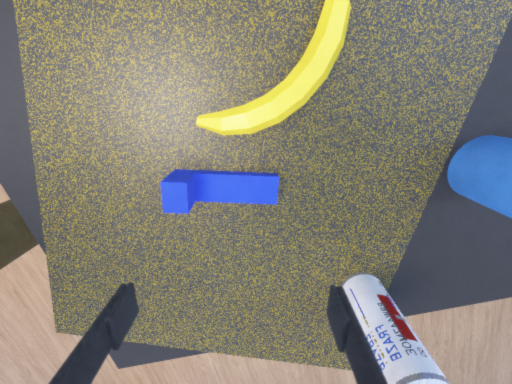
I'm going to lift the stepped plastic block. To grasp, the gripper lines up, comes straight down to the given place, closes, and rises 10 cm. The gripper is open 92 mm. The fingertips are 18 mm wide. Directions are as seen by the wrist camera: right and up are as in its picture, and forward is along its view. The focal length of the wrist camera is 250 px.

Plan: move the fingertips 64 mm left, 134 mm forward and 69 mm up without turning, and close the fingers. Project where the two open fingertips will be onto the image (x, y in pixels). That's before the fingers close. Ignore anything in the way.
(137, 174) and (227, 175)

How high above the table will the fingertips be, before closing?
27 mm

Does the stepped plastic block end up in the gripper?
Yes.

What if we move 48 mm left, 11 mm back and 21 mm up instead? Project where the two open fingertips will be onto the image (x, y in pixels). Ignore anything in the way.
(15, 259) and (226, 261)

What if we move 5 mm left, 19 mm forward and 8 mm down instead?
(144, 296) and (308, 297)

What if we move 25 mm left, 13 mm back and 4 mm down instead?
(64, 320) and (278, 322)

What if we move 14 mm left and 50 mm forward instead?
(152, 266) and (286, 267)
